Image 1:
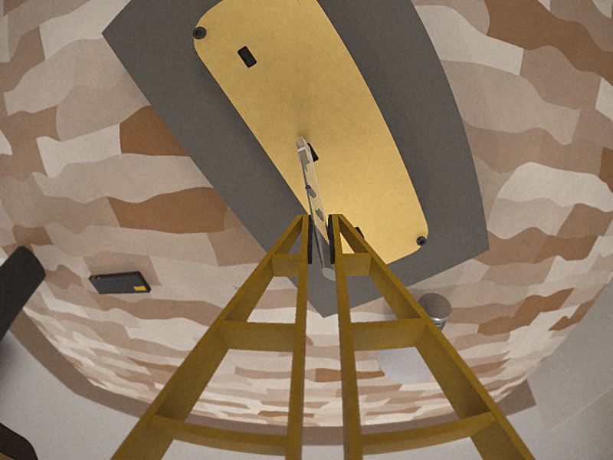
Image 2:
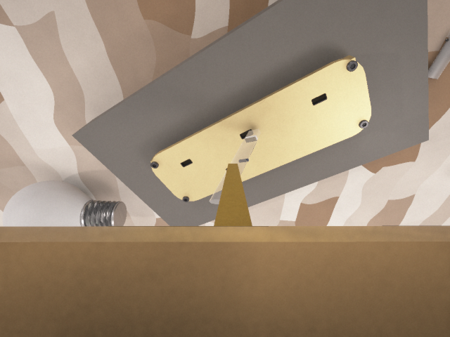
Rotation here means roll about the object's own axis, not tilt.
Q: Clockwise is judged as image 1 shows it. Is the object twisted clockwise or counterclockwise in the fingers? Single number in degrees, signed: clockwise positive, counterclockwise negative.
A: -23
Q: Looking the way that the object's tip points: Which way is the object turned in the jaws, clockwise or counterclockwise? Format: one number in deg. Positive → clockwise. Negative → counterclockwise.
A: -23
